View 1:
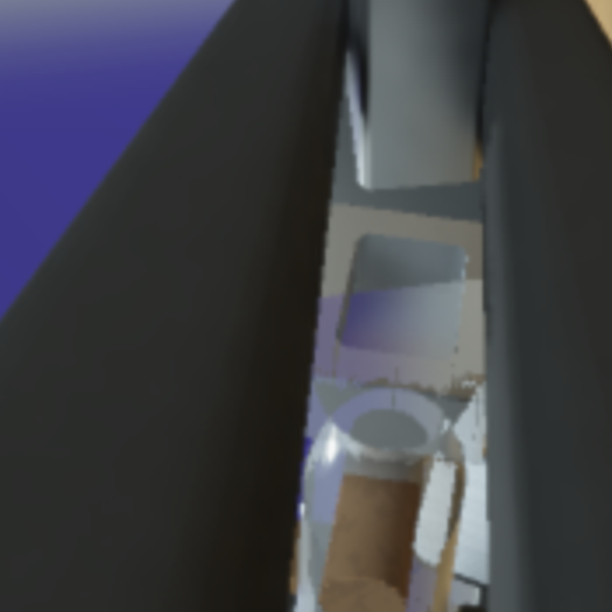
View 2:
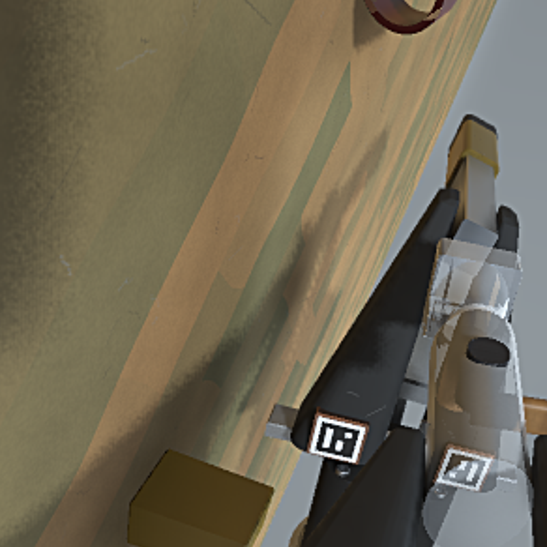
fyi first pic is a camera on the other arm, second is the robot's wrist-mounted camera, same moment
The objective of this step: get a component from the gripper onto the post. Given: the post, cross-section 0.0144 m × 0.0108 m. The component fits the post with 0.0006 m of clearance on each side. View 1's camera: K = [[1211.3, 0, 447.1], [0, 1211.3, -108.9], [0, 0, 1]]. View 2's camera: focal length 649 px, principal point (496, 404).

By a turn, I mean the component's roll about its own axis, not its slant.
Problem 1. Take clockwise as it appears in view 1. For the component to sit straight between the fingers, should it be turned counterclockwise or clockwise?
Clockwise
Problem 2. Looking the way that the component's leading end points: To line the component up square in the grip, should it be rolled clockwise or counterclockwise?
Counterclockwise
